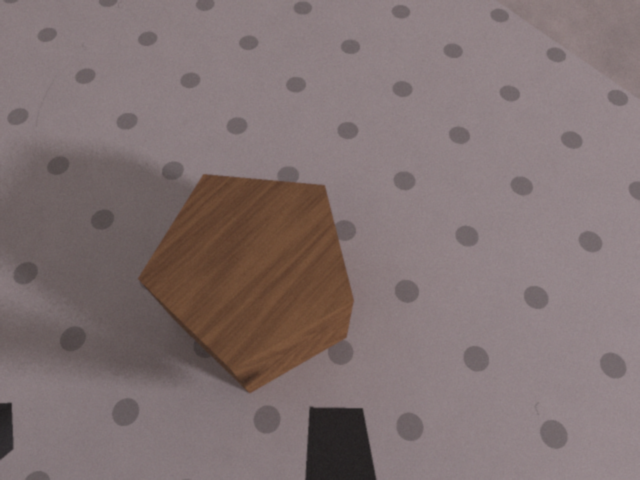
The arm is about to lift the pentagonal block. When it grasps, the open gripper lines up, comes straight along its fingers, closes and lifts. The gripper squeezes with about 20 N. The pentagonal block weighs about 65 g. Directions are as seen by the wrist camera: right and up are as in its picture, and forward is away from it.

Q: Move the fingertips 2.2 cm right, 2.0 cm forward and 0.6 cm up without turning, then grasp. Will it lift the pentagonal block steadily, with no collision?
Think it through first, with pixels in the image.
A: Open fingertips: (120, 383) and (380, 386)
Their height above the table: 1.7 cm
Way in: clear.
The fingers overlap it by 1.1 cm from their tips.
They meet a corner or a slope.
That's too steep for friction to hold.
Answer: No
